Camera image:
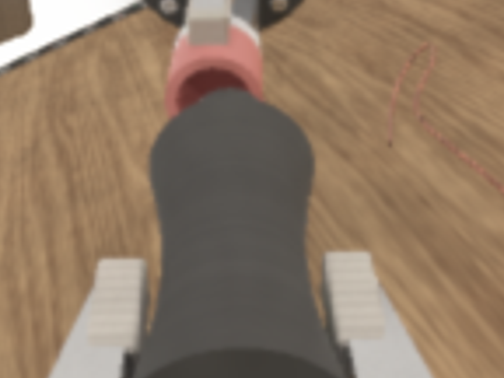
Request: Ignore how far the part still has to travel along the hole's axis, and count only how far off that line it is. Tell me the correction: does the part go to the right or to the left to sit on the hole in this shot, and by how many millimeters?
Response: To the left, 3 millimeters
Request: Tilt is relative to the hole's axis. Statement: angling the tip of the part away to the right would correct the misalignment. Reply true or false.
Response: true
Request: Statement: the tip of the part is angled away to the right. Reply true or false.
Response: false
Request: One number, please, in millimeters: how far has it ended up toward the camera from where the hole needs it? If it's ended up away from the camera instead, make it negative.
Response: +2 mm
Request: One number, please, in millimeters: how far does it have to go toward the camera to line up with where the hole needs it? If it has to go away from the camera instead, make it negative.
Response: -2 mm
